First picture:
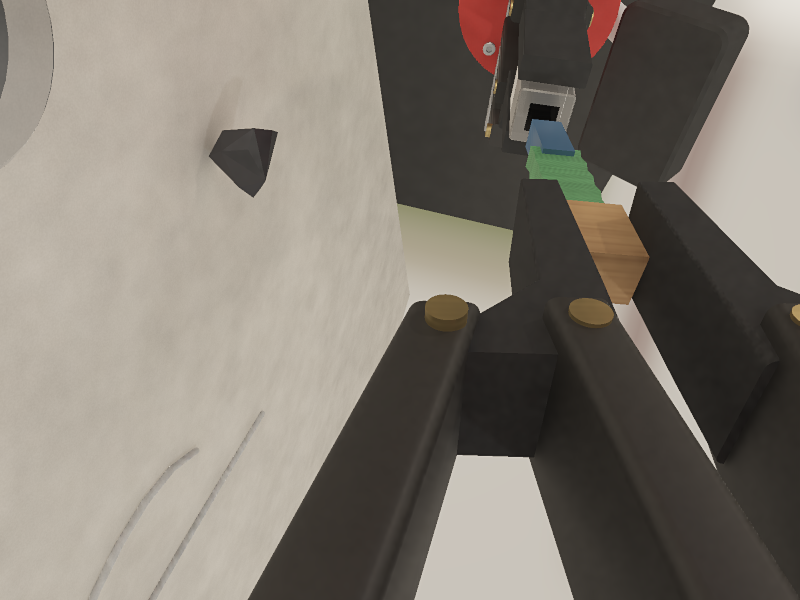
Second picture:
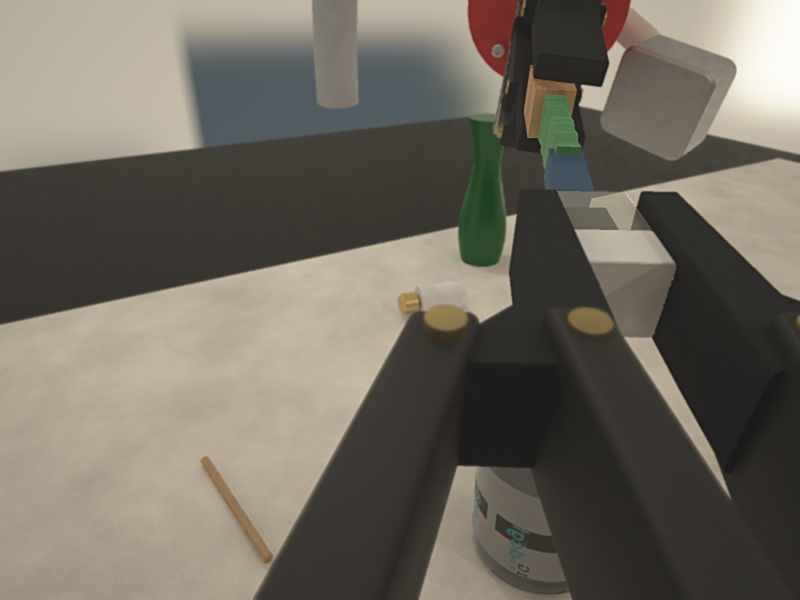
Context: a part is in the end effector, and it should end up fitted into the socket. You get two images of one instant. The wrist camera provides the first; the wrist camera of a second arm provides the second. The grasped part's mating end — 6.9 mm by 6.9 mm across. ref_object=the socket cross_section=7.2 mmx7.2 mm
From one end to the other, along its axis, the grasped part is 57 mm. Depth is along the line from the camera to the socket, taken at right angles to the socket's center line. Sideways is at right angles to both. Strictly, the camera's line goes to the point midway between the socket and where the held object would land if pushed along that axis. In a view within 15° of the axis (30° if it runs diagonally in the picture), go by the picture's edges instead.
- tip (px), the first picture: (542, 133)
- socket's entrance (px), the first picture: (541, 118)
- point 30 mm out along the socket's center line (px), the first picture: (544, 181)
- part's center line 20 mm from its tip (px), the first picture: (558, 172)
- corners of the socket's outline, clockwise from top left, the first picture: (530, 102), (559, 107), (552, 134), (523, 130)
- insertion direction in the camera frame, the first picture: [0.16, -0.67, 0.73]
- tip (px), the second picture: (572, 205)
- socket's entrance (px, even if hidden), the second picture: (581, 225)
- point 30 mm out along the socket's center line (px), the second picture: (550, 162)
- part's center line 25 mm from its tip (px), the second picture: (558, 144)
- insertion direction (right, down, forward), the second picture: [-0.03, 0.58, -0.82]
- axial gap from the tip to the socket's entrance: 0.81 cm
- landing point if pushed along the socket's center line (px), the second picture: (581, 224)
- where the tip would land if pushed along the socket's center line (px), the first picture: (541, 119)

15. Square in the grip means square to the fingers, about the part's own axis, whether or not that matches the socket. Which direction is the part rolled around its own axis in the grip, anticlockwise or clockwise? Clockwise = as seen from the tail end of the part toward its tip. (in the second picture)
clockwise

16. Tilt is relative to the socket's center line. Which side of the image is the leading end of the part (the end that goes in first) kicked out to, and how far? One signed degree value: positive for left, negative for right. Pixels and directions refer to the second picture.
7°

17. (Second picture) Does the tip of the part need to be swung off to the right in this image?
Yes.

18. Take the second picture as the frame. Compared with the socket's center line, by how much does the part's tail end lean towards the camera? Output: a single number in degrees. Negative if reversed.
4

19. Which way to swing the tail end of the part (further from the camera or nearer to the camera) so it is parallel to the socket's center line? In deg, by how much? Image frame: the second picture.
4 degrees further

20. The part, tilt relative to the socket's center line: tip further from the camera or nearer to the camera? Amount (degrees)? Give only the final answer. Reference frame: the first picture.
2 degrees further

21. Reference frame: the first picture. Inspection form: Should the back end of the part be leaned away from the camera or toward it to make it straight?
The back end should be leaned 2° away from the camera.
